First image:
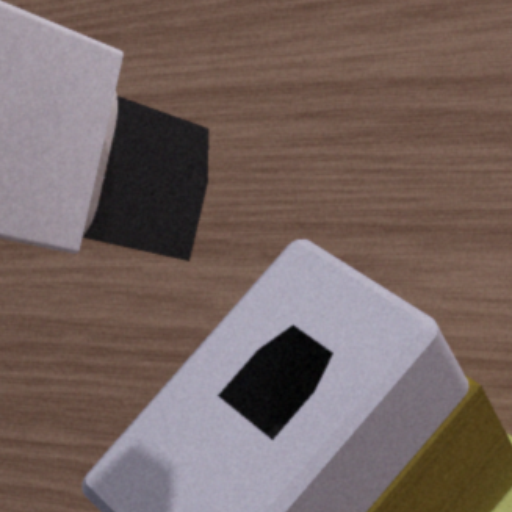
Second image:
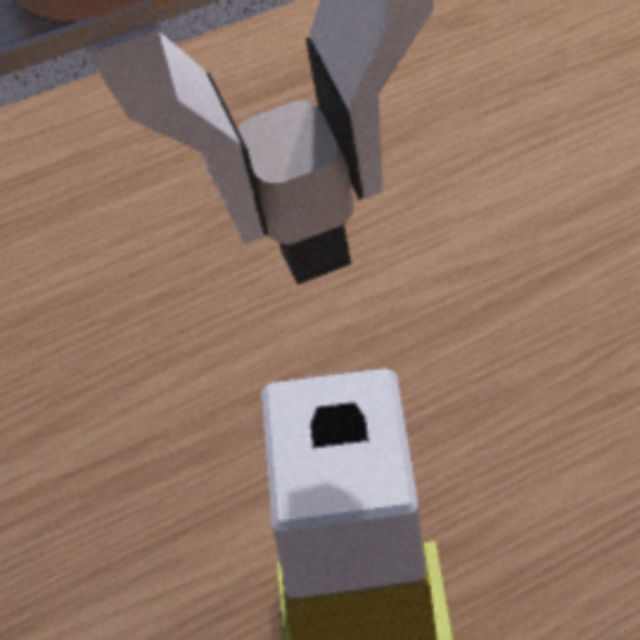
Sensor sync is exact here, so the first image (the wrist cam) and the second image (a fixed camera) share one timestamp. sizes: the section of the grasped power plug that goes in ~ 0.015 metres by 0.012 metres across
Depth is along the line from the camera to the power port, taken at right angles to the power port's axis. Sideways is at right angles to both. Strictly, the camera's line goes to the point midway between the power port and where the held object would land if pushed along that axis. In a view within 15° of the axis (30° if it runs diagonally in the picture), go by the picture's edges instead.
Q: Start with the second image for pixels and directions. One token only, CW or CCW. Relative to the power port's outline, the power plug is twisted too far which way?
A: CCW

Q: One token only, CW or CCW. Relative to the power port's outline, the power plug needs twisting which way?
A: CW

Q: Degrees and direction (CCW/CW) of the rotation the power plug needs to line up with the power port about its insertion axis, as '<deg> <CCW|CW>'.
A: 15.7 CW

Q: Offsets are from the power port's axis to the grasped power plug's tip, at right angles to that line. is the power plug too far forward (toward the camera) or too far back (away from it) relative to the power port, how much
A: too far back, 5 mm

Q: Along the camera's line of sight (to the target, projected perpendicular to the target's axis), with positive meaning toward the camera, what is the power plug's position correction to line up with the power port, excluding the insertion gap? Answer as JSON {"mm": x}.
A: {"mm": 5}

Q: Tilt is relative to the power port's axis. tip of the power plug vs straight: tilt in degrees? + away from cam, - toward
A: +25.4°

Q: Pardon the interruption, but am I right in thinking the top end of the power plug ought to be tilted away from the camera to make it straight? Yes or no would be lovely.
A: Yes

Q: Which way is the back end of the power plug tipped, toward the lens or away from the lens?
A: Toward the lens
